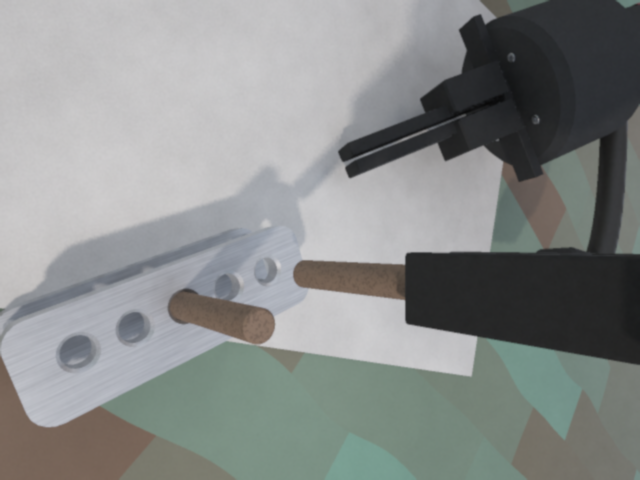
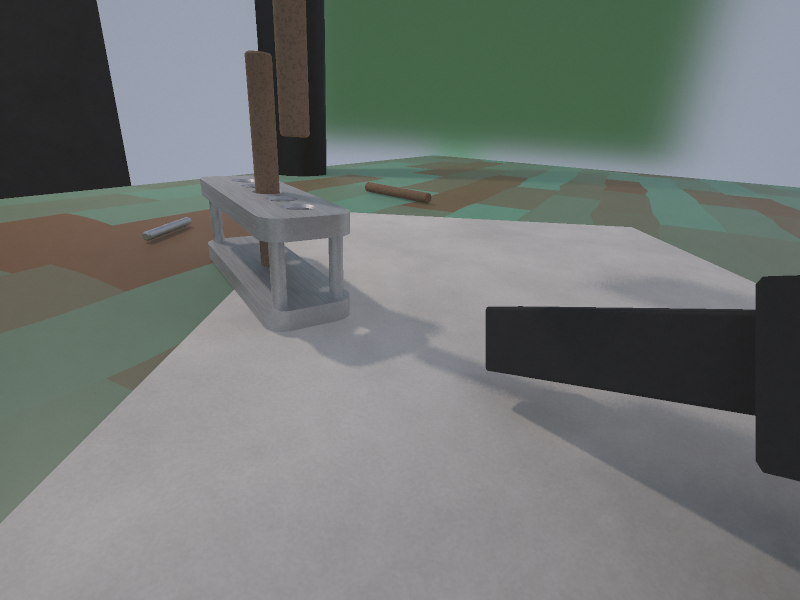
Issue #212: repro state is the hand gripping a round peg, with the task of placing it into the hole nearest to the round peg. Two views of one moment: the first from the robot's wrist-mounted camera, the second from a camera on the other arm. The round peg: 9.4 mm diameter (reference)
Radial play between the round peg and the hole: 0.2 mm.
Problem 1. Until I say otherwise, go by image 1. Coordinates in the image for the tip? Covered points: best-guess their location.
(303, 273)
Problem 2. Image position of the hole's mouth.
(267, 270)
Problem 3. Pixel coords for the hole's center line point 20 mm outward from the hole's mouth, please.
(298, 273)
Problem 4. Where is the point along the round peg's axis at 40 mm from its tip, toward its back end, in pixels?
(389, 280)
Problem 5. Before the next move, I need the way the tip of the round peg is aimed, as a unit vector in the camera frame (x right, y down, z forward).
[-0.62, 0.00, 0.78]
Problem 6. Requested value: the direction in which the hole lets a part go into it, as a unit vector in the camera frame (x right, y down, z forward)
[-0.62, 0.00, 0.78]
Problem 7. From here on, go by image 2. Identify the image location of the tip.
(295, 136)
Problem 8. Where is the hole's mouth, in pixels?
(298, 206)
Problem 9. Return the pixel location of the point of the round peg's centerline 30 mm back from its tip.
(290, 28)
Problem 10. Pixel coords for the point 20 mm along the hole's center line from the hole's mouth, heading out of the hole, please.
(295, 145)
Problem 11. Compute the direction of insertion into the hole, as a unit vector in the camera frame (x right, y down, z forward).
[-0.05, 0.92, 0.38]
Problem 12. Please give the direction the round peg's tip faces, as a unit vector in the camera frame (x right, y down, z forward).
[-0.05, 0.92, 0.39]
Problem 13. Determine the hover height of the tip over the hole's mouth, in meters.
0.0226 m
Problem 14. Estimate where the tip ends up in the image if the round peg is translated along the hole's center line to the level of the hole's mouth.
(298, 206)
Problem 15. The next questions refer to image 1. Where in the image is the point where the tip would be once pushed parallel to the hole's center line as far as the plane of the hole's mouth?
(268, 270)
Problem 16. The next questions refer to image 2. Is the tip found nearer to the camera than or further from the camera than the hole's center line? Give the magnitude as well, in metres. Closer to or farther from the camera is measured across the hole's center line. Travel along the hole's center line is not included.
Nearer, 0.0001 m
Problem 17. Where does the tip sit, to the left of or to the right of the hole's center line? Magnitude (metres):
Left, 0.0001 m
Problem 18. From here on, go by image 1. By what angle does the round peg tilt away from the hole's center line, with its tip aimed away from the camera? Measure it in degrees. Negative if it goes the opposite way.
0
